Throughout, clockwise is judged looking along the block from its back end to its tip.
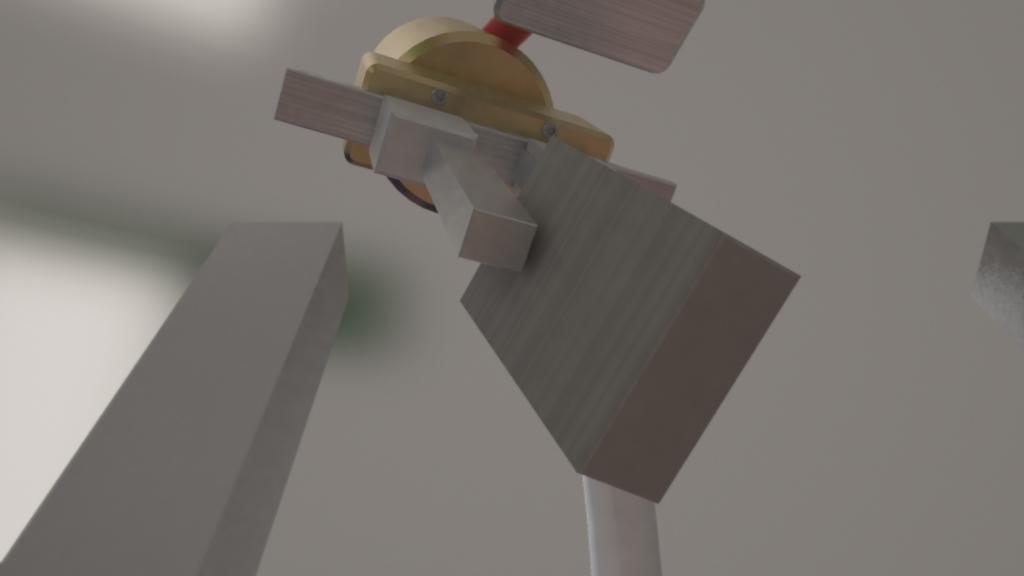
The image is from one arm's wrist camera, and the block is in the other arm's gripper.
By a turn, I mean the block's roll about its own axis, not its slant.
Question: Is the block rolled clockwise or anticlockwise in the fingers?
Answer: anticlockwise
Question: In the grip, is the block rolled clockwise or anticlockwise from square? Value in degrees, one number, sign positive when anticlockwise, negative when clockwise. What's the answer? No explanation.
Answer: 12
